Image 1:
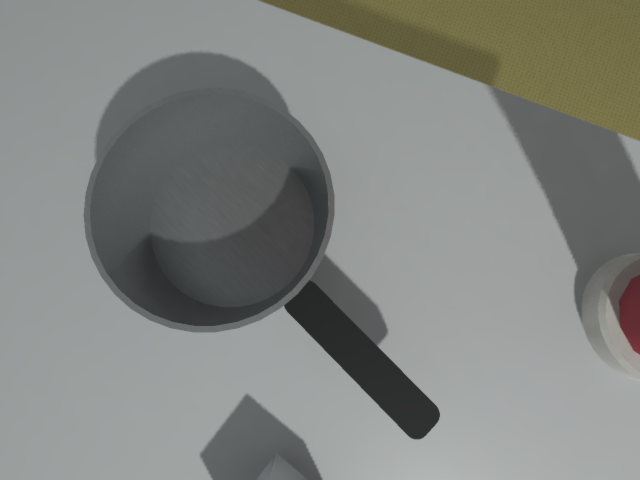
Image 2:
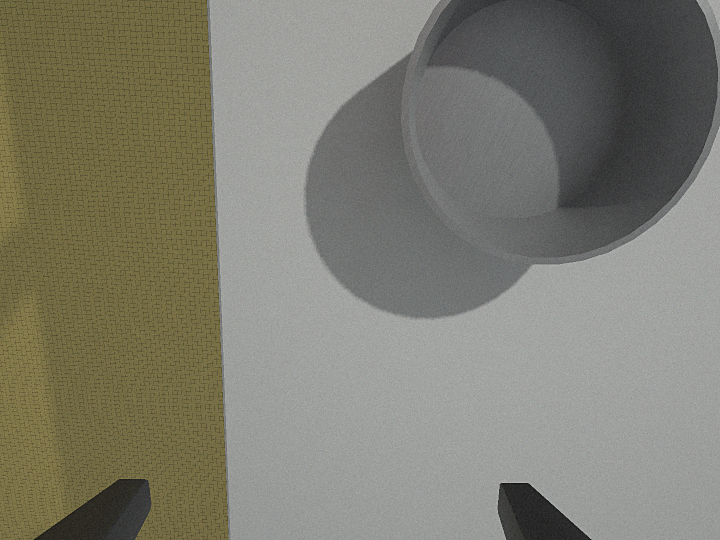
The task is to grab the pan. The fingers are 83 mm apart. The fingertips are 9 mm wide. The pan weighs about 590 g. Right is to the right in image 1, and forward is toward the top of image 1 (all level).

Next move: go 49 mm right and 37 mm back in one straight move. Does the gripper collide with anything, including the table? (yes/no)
no
